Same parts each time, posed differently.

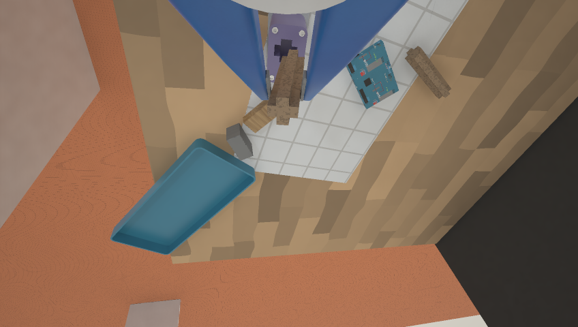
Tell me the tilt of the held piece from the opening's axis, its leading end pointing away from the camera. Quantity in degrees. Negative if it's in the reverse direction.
1
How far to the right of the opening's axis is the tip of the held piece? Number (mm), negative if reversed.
7
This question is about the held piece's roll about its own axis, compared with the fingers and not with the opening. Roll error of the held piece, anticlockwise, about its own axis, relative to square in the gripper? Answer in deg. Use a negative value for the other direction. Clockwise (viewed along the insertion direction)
0

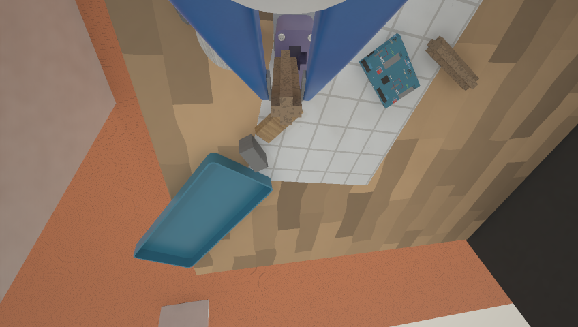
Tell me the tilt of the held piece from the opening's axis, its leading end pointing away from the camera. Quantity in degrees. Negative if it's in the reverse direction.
2
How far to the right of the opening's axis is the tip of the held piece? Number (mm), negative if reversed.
-8
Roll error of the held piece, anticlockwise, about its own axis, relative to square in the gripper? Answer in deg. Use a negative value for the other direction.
0
